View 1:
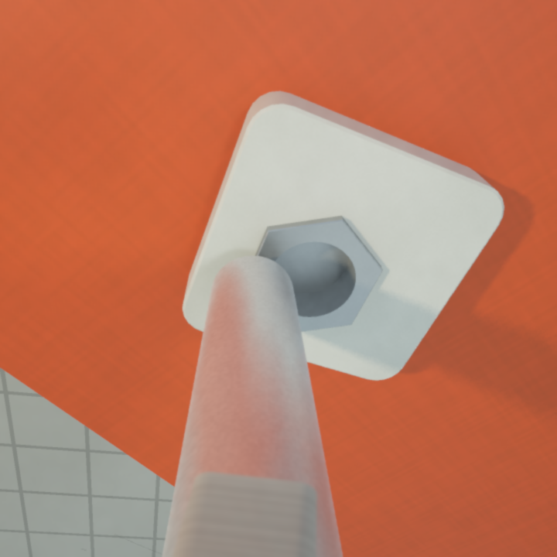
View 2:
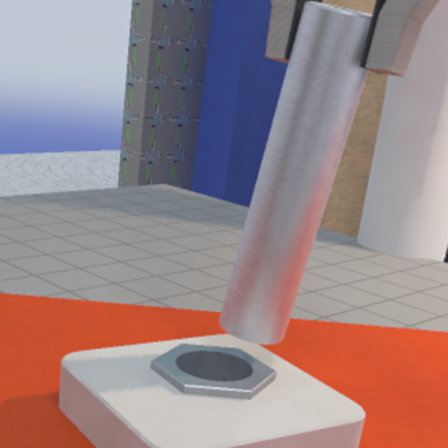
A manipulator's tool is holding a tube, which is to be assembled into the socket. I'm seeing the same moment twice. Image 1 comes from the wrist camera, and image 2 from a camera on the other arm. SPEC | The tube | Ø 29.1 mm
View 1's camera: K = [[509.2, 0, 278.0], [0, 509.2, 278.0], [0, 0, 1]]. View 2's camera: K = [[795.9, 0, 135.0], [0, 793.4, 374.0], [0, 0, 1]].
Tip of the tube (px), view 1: (252, 294)
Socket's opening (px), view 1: (312, 281)
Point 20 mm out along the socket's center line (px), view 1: (317, 311)
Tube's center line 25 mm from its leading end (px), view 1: (252, 328)
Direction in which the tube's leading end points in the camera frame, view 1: [-0.05, -0.39, 0.92]
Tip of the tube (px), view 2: (251, 328)
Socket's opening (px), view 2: (214, 365)
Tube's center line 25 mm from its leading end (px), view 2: (266, 276)
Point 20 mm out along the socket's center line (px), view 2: (220, 321)
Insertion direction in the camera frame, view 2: [-0.09, 0.91, 0.40]
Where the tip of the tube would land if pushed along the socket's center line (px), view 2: (247, 354)
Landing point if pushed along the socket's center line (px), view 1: (252, 276)

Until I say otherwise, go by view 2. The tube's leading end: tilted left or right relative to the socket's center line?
Left

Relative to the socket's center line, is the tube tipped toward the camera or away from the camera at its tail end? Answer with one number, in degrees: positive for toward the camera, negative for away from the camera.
5

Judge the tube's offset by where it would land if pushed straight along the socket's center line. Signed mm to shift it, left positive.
13.5 mm

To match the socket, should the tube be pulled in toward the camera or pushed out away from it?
Pulled in
